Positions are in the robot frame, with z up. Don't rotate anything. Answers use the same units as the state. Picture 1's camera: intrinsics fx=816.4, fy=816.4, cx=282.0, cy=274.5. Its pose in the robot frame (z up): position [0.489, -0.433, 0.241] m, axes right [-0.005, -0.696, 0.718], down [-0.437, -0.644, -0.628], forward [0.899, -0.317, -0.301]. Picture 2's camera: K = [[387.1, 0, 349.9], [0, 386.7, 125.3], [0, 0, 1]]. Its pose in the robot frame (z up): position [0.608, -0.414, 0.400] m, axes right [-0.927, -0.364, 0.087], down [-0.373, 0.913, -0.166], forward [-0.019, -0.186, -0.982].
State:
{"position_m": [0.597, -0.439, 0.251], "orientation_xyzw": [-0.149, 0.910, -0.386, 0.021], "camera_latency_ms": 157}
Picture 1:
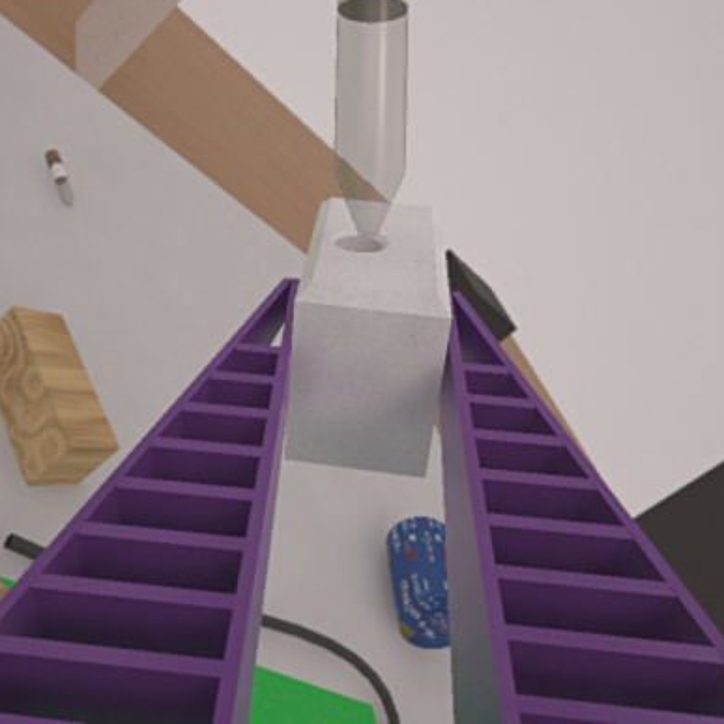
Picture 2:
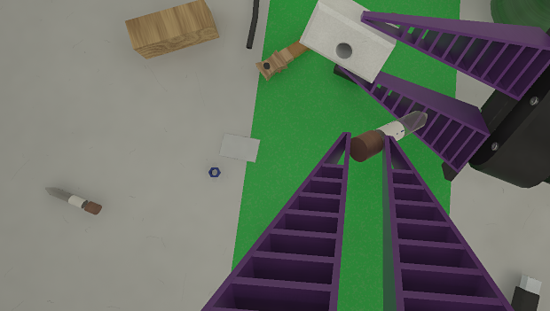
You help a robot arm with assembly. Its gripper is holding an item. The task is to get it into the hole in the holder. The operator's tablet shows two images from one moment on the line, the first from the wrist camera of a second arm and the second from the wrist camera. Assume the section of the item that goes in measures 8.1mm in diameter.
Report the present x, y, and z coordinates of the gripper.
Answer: [0.597, -0.439, 0.251]
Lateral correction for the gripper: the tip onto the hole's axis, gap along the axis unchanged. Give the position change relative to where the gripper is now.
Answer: [0.049, -0.004, 0.004]
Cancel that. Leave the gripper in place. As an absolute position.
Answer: [0.597, -0.439, 0.251]
